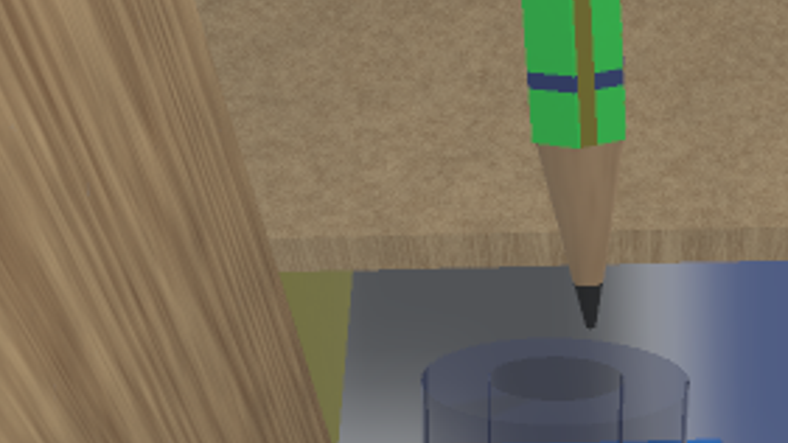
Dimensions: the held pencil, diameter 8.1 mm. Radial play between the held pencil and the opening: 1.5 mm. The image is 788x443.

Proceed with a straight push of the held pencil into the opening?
Not yet. Tilt the held pencil's rear end 4 degrees right and 6 degrees away from the camera, pivoting on its leading end. Shift the held pencil 2.8 mm left. Then push it straight in.

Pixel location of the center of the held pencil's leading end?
[590, 326]

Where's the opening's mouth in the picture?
[556, 377]

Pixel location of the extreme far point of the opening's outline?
[557, 356]

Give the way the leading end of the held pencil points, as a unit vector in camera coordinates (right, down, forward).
[0.04, 0.89, 0.46]

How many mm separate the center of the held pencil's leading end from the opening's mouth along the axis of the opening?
4.4 mm

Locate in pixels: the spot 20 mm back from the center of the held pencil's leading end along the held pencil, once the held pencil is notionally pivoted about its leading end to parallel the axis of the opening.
[596, 73]

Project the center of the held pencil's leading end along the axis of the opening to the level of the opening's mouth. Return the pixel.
[589, 378]
